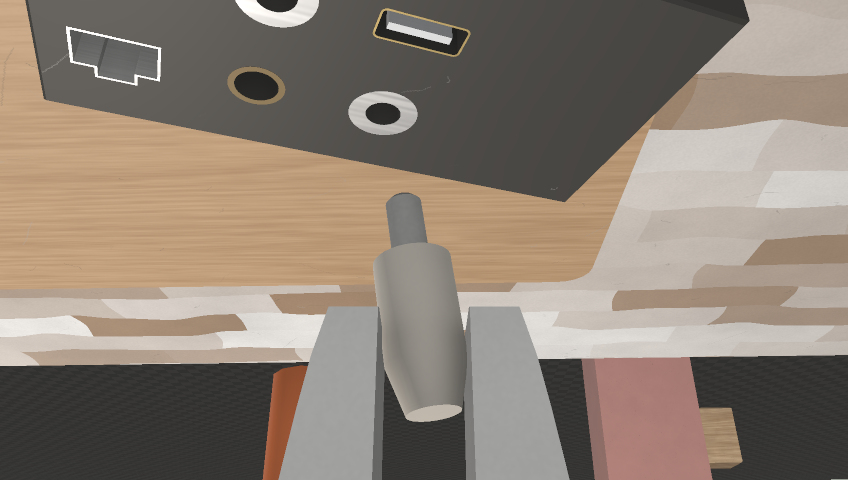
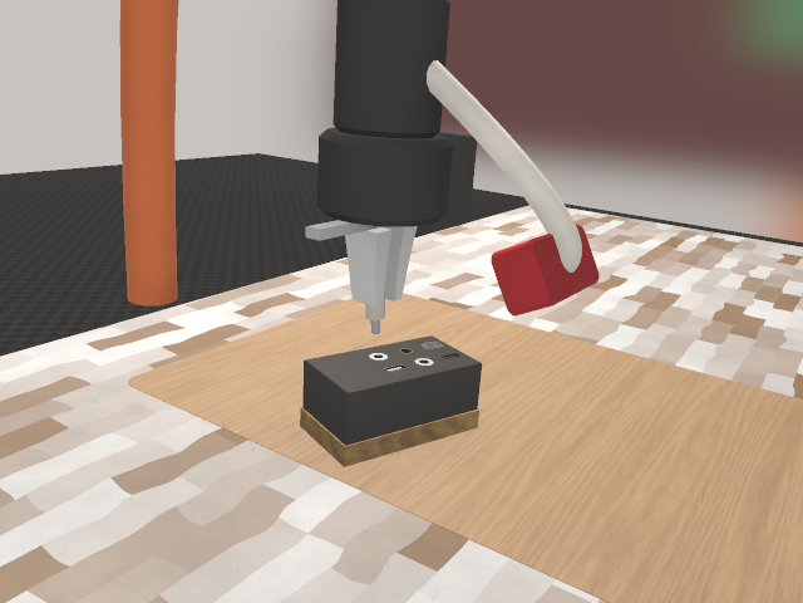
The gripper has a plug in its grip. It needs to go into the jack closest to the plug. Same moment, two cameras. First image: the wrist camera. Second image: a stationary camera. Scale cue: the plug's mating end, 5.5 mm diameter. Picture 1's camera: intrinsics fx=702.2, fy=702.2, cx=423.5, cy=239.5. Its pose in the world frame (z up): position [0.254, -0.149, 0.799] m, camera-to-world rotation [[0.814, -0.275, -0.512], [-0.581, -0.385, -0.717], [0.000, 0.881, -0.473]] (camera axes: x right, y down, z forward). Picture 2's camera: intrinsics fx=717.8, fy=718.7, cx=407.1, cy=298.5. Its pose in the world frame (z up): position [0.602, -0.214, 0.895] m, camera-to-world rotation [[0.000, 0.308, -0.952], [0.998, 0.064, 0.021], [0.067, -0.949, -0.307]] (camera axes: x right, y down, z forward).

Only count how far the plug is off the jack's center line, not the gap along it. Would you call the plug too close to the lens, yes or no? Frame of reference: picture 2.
Yes
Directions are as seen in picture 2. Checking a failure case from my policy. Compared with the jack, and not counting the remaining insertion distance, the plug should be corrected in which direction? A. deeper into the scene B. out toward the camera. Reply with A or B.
A
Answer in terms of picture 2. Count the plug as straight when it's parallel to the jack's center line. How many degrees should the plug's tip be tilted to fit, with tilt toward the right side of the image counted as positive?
-4.1°
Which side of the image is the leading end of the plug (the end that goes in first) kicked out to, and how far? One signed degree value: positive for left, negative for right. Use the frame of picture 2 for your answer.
-4.1°
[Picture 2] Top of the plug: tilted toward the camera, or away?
Toward
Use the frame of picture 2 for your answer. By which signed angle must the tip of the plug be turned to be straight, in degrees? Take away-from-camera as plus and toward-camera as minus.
-6.7°
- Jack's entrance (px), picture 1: [383, 113]
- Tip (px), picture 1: [402, 199]
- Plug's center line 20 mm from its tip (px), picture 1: [420, 318]
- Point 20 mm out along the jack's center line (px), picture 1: [379, 218]
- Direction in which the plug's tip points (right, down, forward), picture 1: [-0.14, -0.87, 0.48]
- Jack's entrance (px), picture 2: [378, 356]
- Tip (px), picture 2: [375, 332]
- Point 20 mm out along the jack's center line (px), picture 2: [380, 325]
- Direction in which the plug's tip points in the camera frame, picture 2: [0.00, 0.91, 0.42]
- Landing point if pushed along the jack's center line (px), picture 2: [374, 357]
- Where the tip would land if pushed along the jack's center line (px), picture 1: [404, 115]
